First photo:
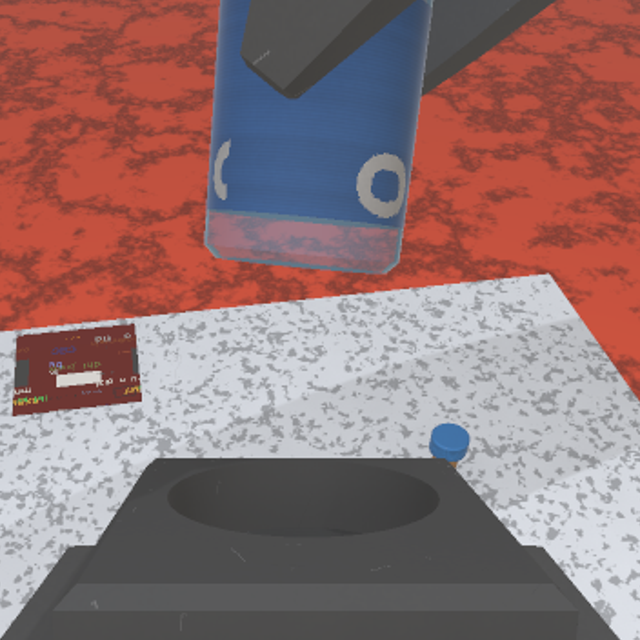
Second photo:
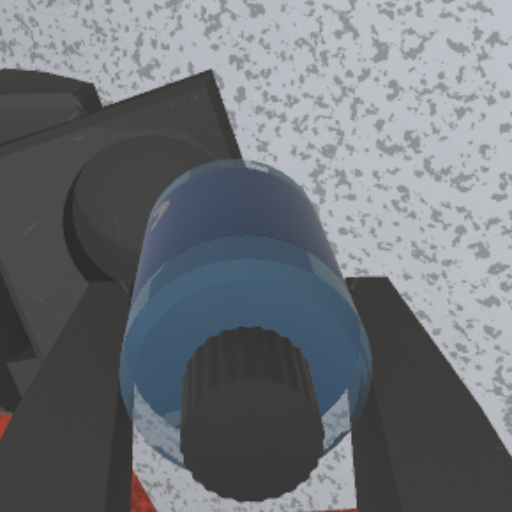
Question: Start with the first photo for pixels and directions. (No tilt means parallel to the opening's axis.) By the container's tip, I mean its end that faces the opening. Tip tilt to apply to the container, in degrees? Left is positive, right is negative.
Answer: -5°

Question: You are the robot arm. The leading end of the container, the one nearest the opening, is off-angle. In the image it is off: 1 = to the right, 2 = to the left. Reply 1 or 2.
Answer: 2

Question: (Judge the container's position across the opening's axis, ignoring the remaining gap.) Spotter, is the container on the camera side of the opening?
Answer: No

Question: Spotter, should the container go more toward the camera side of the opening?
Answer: Yes

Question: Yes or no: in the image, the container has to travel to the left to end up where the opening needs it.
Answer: No

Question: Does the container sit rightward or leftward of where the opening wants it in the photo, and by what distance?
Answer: Leftward, 0.7 mm
